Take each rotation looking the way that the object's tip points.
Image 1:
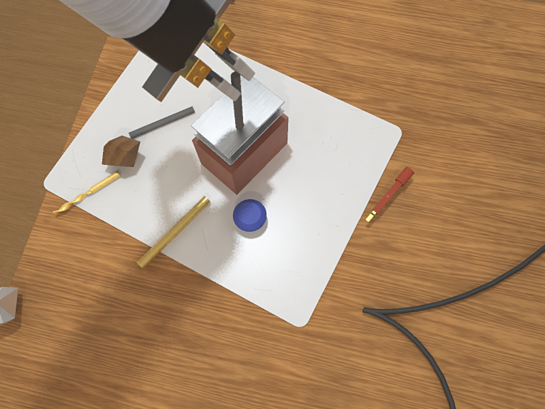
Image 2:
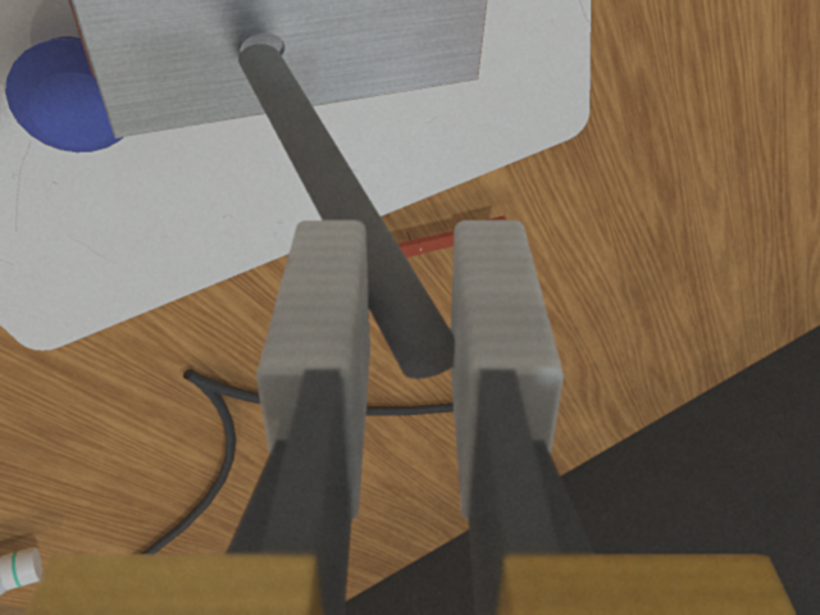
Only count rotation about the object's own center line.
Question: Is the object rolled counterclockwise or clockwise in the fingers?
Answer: clockwise

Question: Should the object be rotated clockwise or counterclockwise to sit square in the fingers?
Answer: counterclockwise
